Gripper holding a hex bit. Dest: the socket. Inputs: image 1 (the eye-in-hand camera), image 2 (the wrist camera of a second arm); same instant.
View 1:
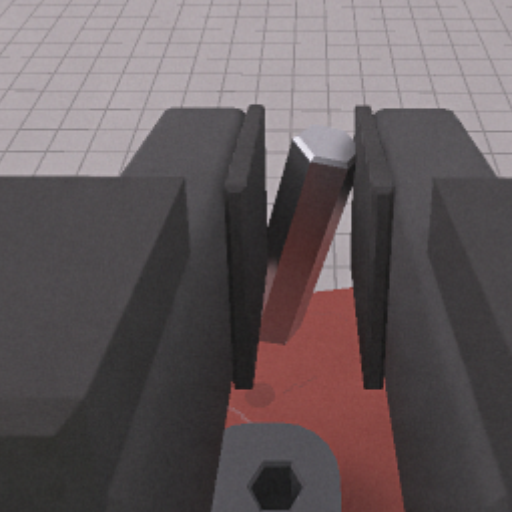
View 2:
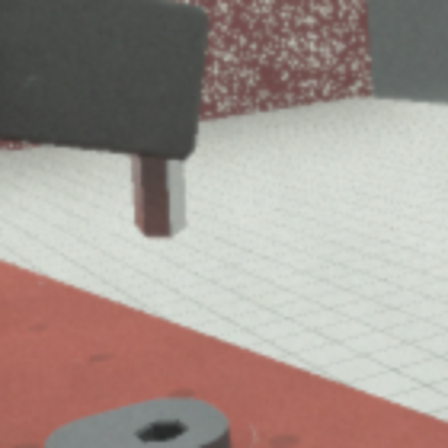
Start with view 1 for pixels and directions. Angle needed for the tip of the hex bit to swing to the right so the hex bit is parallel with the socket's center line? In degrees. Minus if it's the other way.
14
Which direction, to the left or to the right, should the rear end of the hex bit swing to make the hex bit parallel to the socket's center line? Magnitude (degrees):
left, 14 deg
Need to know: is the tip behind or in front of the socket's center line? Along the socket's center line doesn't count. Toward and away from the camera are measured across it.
behind
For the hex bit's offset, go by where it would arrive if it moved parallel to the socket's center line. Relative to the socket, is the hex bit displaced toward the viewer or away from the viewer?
Away from the viewer
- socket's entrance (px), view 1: x=276, y=485
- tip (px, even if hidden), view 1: x=270, y=324
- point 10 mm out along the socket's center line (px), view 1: x=275, y=456
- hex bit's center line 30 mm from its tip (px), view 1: x=318, y=178
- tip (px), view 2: x=161, y=229
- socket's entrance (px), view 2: x=161, y=431
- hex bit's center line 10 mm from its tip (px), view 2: x=158, y=178
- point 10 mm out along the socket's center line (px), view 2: x=153, y=383
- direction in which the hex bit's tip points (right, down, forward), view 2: [-0.02, 0.83, 0.55]
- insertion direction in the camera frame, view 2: [0.09, 0.93, 0.36]
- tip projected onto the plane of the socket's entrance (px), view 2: x=188, y=423
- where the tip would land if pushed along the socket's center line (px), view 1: x=277, y=457
